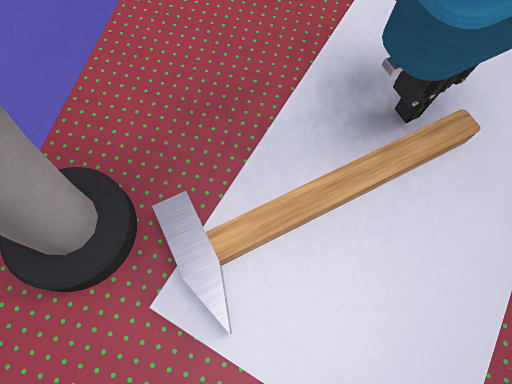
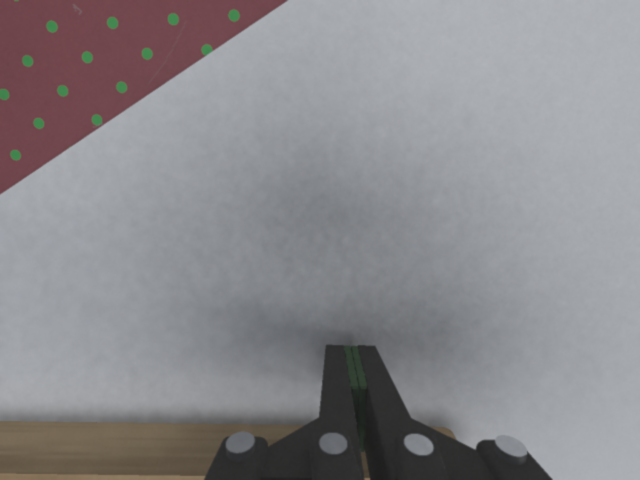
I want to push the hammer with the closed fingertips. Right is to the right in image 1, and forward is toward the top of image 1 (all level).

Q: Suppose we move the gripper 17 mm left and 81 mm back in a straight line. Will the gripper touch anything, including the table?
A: Yes
